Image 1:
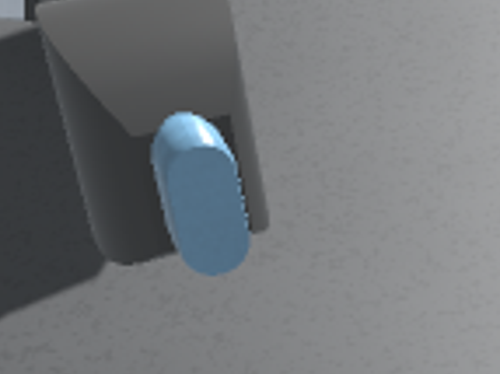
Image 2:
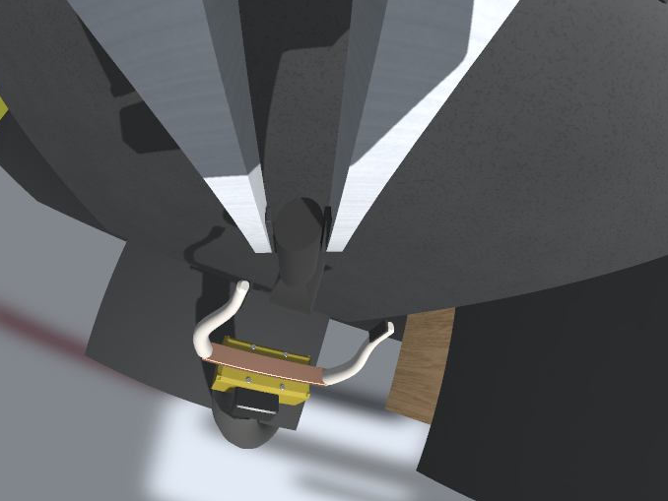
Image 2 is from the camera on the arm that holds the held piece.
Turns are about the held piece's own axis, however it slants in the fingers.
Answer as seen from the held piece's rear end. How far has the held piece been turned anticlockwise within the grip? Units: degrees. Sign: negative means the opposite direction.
-18
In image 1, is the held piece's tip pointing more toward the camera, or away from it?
Toward
